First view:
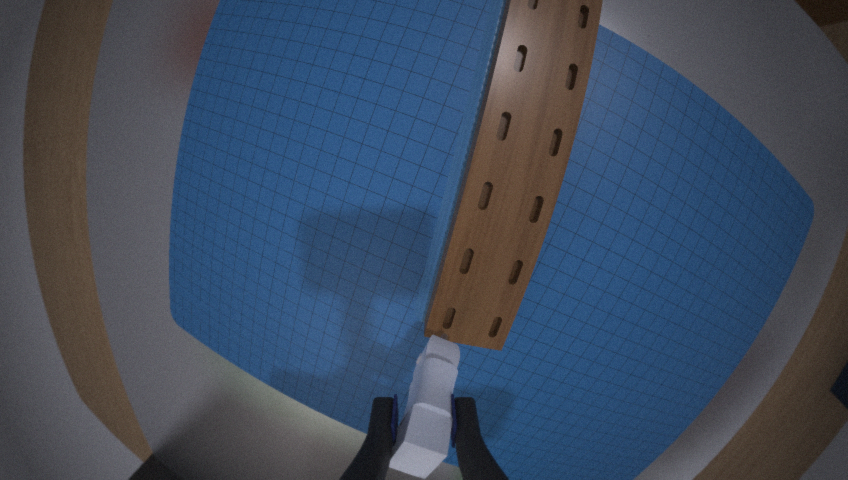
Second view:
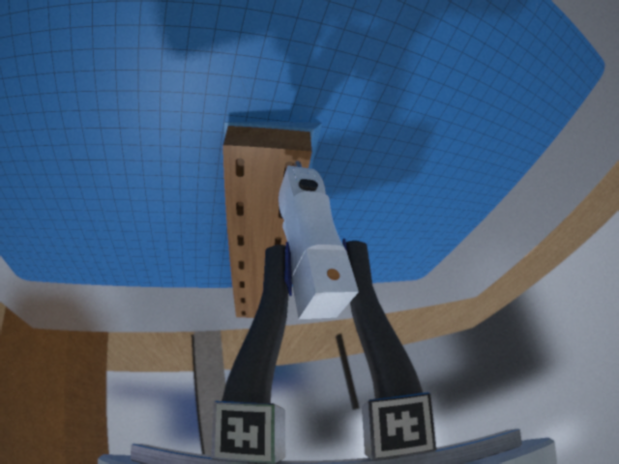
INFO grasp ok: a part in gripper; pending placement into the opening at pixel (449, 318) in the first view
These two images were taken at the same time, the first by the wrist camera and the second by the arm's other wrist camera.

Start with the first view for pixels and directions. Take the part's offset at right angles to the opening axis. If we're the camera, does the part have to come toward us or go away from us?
toward us

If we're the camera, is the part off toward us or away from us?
away from us

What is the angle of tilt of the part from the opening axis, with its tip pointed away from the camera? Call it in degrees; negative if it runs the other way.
-1

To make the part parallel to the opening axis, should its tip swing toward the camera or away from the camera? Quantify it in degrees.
away, 1°

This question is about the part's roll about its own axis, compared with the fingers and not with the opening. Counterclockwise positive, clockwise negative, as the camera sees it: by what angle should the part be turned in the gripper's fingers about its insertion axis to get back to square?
22°

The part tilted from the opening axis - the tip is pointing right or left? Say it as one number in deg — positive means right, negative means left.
8

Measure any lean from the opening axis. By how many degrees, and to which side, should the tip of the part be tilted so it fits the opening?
8° to the left

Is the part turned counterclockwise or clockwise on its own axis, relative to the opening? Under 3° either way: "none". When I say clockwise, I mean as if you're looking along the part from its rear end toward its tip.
clockwise

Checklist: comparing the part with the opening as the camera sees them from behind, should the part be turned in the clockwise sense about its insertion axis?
No
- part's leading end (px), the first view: (441, 341)
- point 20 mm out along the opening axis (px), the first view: (450, 342)
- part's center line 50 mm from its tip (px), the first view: (423, 424)
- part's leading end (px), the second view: (295, 169)
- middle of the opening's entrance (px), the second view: (288, 171)
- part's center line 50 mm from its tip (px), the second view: (317, 264)
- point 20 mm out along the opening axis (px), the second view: (288, 201)
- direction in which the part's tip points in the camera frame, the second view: [-0.18, -0.77, 0.61]
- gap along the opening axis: 8.3 mm
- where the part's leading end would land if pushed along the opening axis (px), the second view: (294, 158)
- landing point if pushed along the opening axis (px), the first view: (440, 331)

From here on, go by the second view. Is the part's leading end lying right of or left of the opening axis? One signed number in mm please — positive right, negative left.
3.0

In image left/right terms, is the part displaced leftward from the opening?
No

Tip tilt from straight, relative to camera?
2° away from the camera.

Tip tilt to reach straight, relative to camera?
2° toward the camera.
